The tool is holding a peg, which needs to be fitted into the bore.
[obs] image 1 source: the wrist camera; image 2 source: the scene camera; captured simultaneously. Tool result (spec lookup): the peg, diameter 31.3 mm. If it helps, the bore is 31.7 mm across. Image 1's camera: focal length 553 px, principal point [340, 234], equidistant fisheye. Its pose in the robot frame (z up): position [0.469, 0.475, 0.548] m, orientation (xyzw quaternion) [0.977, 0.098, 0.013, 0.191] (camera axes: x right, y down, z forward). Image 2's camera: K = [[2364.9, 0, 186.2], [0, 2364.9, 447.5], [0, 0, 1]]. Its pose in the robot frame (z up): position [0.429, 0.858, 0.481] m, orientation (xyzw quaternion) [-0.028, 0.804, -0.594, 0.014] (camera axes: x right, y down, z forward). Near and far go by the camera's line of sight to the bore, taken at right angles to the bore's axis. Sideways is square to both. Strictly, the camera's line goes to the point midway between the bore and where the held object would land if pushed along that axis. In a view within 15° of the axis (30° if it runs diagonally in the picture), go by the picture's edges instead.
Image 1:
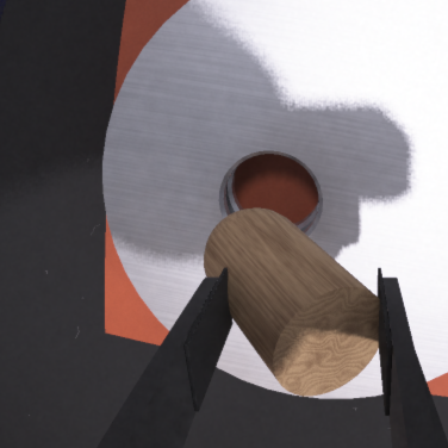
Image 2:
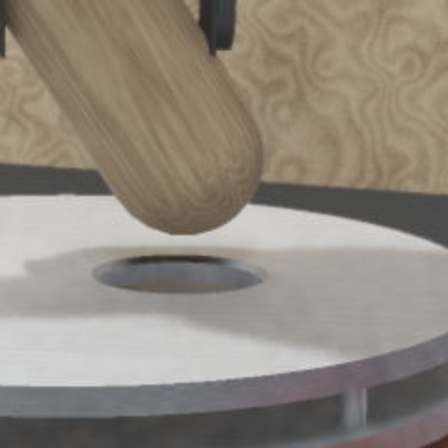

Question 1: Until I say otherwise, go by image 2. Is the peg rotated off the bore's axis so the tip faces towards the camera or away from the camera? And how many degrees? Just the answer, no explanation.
towards, 1°
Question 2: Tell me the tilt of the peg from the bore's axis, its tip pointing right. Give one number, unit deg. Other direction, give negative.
+33
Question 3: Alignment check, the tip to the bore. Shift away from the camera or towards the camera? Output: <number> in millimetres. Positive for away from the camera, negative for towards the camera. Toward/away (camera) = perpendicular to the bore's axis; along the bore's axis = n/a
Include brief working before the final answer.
Image 2: tip at [225, 221], bore at [179, 273]
Image 1: tip at [236, 238], bore at [270, 201]
Let g be the gap along the axis, d the offset away from image 2's camera, and s the offset to the right in image 2
s ≈ 8.8 mm
In image 2 it looks 10.3 mm out along the axis: 0.97 g + 0.22 d = 10.3
In image 1 it looks 15.0 mm out along the axis: 0.35 g + 0.91 d + 0.24 s = 15.0
Solving: g = 8.1 mm, d = 11.0 mm
Answer: -11.0
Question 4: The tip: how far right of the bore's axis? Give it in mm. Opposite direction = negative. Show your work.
Tip at [225, 221], bore at [179, 273]
Gap along the axis ≈ 8.0 mm
Pushed straight in, it lands at [225, 261]
Its miss has a component of 45.1 px right
Scale that way ≈ 5.13 px/mm
Offset = 45.1 / 5.13 = 8.8 mm
Answer: +8.8
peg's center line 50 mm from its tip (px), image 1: [311, 322]
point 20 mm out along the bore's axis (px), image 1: [261, 223]
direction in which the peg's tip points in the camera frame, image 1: [-0.52, -0.41, 0.75]
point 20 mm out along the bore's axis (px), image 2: [180, 170]
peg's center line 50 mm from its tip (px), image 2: [88, 2]
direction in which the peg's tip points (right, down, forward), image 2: [0.53, 0.82, 0.22]
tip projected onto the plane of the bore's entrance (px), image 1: [241, 229]
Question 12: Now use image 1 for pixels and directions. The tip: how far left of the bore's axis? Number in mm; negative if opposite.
+5.1
